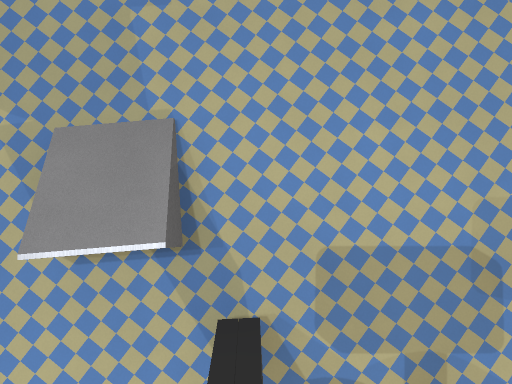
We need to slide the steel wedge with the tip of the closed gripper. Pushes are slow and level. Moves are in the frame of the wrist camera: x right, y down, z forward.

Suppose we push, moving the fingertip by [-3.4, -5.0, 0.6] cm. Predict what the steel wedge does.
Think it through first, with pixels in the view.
The push goes from [240, 342] to [161, 219].
In the view, it goes mostly up.
The center of mass is at [110, 202]. Projected to the push's height, it's at [115, 203].
The push's line passes right of the center of mass.
Pushing up, right of the center of mass, turns it counterclockwise.
Answer: It slides, and turns counterclockwise by about 25° (seen from above).
